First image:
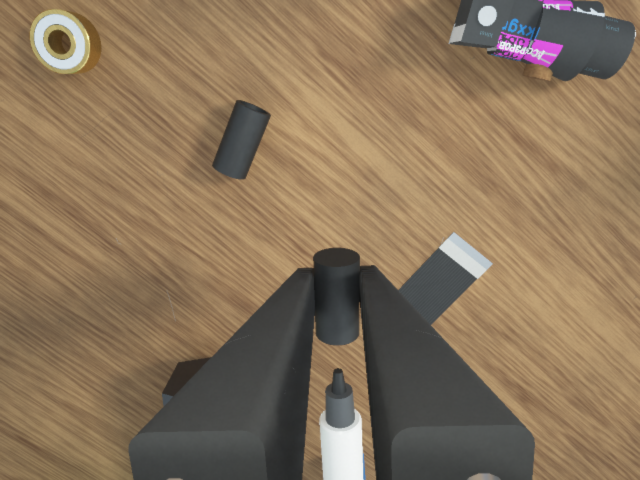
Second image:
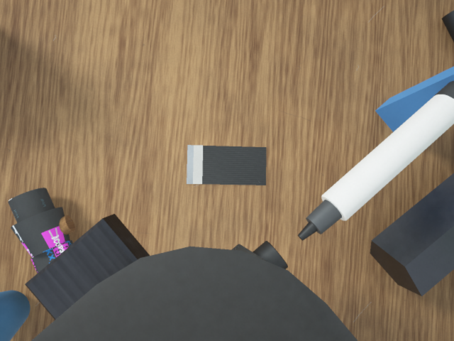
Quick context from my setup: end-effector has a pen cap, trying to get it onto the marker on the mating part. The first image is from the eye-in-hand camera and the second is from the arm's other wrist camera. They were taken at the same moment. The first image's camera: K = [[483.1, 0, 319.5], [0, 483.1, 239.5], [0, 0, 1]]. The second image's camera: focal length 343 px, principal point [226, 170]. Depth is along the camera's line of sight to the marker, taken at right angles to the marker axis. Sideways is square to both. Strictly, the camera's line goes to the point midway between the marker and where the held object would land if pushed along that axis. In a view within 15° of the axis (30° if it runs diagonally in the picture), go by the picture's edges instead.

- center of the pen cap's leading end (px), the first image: [337, 333]
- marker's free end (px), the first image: [338, 370]
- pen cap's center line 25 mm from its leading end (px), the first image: [336, 268]
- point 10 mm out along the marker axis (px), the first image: [336, 346]
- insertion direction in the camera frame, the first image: [0.05, 0.94, 0.34]
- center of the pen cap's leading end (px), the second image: [277, 253]
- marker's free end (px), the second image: [300, 237]
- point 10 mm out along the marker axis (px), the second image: [283, 252]
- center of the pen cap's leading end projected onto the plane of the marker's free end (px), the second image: [296, 235]
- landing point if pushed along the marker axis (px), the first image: [338, 363]
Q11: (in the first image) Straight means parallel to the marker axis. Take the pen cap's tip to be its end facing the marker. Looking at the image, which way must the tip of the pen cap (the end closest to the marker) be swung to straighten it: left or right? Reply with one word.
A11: right
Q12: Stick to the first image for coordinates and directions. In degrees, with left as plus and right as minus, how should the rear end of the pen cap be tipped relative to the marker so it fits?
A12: +2°
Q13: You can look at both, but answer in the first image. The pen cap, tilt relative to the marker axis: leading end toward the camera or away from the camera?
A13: away
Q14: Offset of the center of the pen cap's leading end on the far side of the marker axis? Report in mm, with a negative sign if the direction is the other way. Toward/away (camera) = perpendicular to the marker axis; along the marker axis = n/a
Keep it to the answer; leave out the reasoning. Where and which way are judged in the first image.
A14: 5
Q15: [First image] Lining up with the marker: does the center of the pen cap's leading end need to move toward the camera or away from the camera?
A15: toward
